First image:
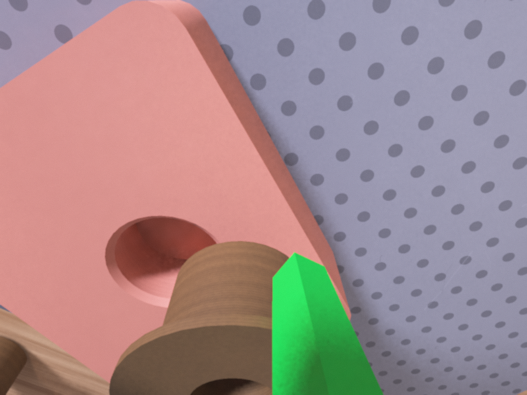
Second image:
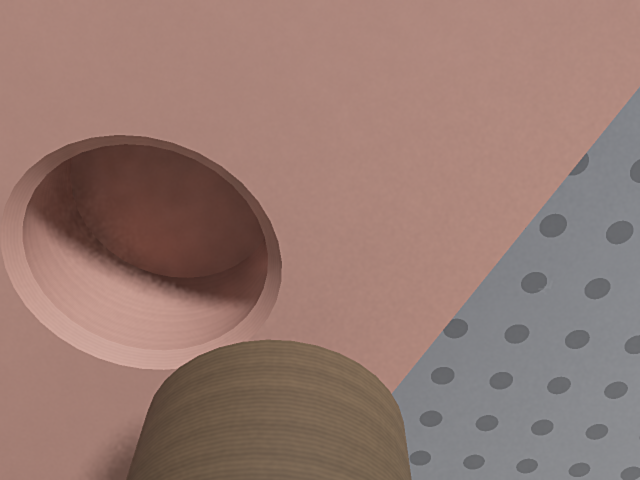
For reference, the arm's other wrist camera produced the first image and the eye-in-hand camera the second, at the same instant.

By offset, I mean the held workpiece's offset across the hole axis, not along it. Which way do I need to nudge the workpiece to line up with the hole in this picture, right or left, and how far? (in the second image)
Left, 21.5 mm
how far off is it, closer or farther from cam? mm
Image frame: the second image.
farther, 10.1 mm
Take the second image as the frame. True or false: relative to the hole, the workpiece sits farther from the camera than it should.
True
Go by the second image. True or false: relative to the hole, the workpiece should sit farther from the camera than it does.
False
